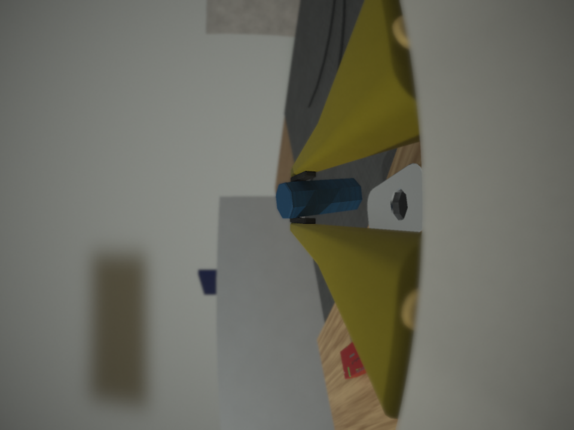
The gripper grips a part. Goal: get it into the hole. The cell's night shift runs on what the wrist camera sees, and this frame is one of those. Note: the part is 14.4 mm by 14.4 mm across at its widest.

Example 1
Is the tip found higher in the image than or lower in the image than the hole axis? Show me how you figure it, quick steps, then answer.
Tip at (352, 194), hole at (398, 204)
Gap along the axis ≈ 25.8 mm
Pushed straight in, it lands at (399, 194)
Its miss has a component of 9.9 px up in the image
Scale that way ≈ 2.02 px/mm
Offset = 9.9 / 2.02 = 4.9 mm
Final answer: Higher

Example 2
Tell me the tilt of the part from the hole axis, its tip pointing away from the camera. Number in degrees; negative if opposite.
17

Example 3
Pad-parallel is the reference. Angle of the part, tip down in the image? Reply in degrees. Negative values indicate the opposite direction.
-7

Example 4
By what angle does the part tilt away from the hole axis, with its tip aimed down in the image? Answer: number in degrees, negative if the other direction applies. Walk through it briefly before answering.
Tip at (352, 194)
30 mm back along its center line: (295, 199)
If it were straight, that would be at (288, 193)
The difference has a component of 6.3 px down in the image
At about 2.36 px/mm, that's 6.3 / 2.36 = 2.7 mm
Its tail end leans asin(2.7 / 30) = 5° that way, so its tip points up in the image
Final answer: -5

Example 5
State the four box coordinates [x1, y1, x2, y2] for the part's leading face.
[343, 179, 362, 208]

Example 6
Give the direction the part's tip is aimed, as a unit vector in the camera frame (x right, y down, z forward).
[0.89, -0.11, 0.44]

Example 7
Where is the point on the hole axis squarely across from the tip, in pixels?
(351, 204)
